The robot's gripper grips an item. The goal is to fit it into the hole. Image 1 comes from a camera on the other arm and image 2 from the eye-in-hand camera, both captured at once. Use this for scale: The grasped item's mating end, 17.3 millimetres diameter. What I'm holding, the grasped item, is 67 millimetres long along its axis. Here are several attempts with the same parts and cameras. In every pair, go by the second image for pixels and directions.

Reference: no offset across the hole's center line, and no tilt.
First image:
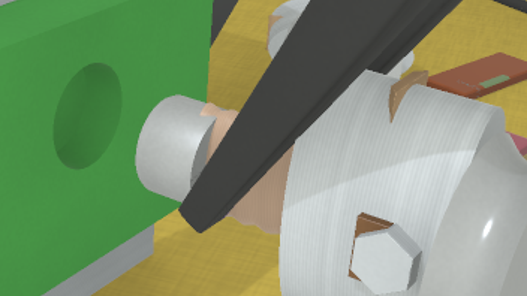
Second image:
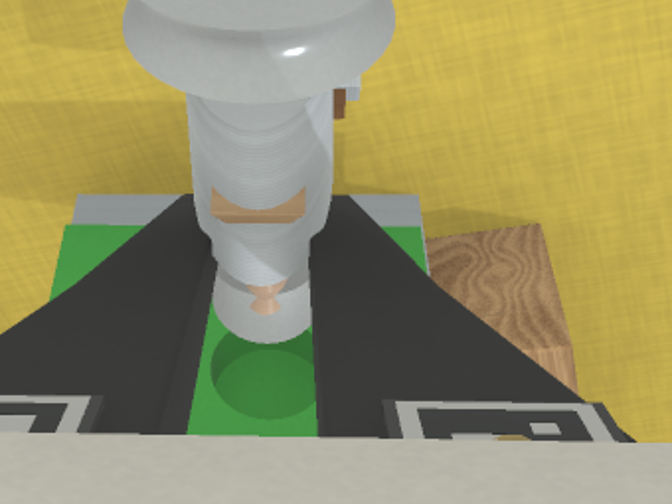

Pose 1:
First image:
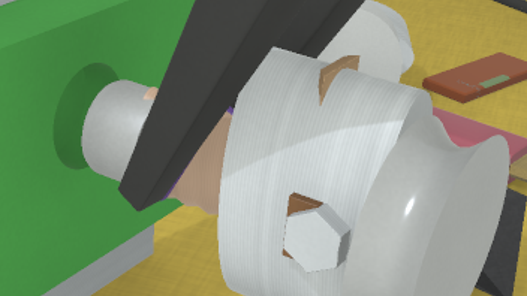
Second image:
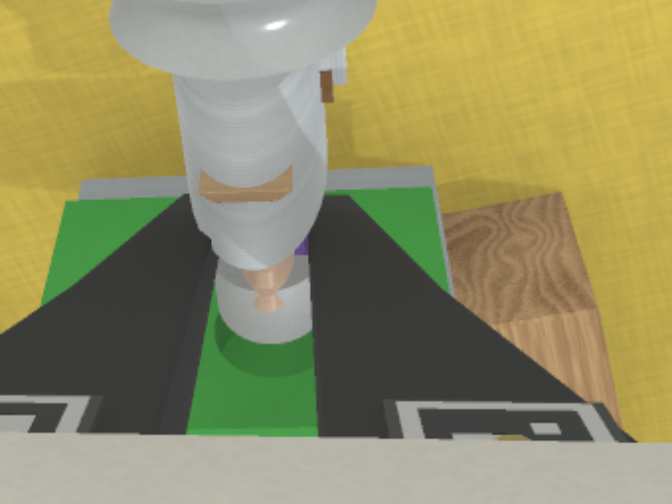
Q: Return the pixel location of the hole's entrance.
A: (275, 326)

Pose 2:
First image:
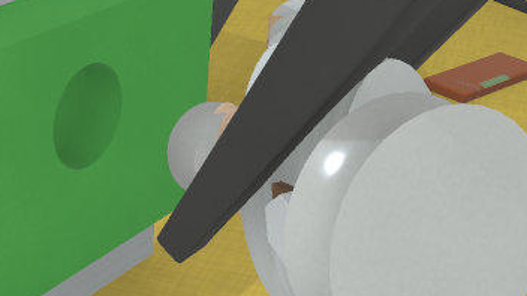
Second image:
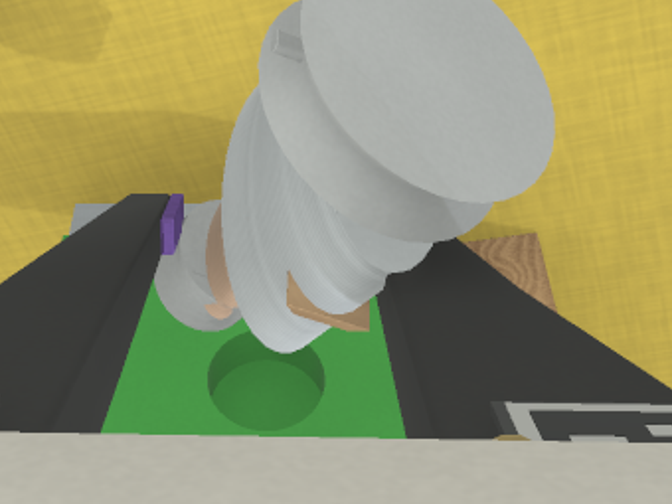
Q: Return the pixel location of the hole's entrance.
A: (265, 377)

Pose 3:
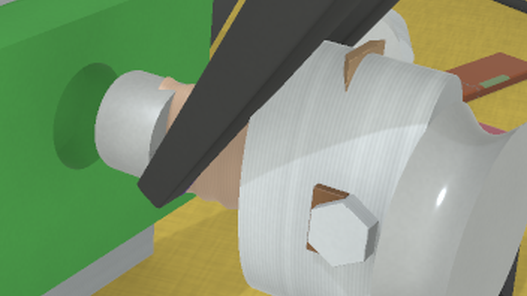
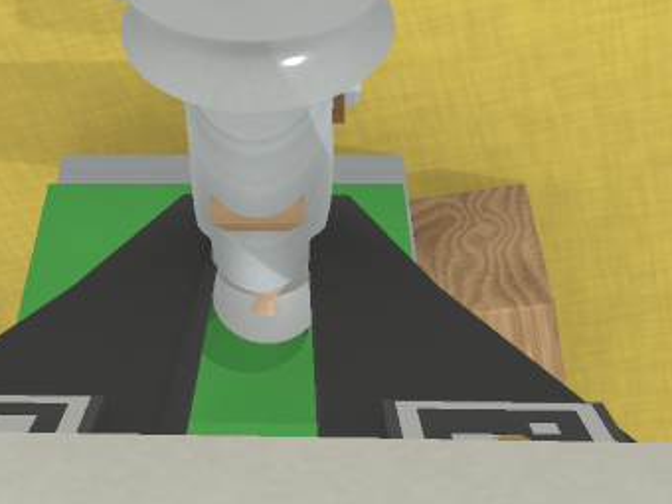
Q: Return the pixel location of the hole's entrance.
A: (250, 321)

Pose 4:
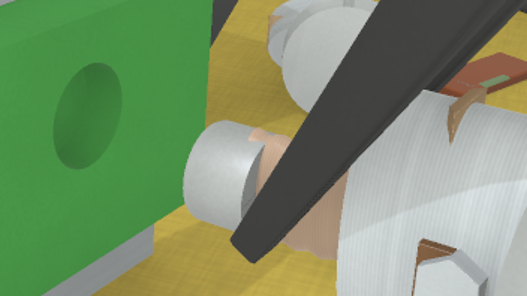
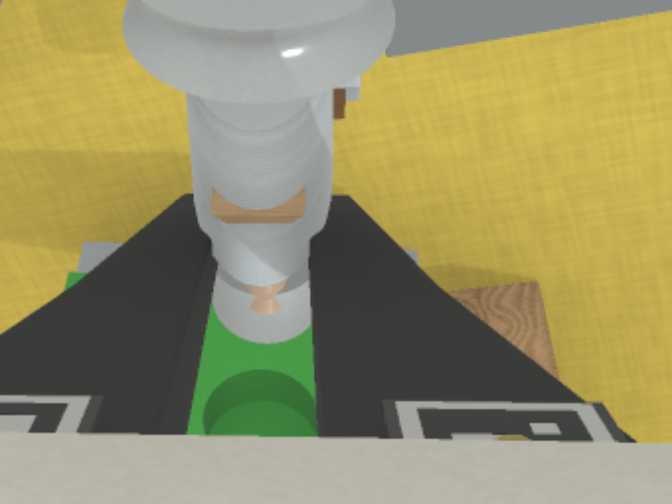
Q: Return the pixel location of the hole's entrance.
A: (260, 417)
